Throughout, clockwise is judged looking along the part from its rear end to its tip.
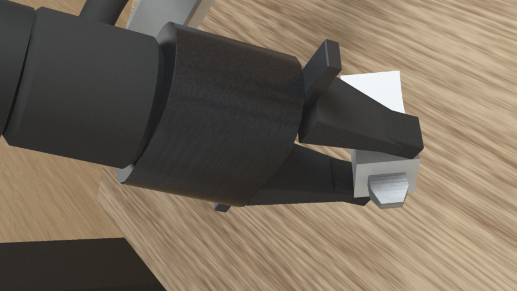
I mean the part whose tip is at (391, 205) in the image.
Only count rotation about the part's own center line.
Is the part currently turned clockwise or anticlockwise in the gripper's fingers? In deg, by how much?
27.1 deg clockwise
